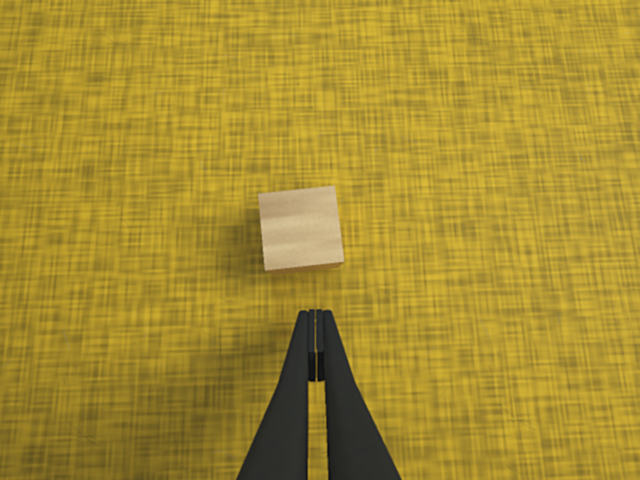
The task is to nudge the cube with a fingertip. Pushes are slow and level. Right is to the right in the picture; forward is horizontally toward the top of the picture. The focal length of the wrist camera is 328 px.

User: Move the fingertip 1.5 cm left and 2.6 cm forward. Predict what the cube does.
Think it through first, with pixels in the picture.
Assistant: The push goes from [315, 323] to [277, 254].
In the picture, it goes mostly up.
The center of mass is at [302, 234].
The push's line passes left of the center of mass.
Pushing up, left of the center of mass, turns it clockwise.
Answer: It slides, and turns clockwise by about 25° (seen from above).

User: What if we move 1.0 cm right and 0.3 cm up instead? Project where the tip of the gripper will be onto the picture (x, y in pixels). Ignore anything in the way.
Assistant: [341, 323]

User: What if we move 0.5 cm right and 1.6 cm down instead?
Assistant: [327, 319]

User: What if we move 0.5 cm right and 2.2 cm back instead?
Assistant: [327, 384]
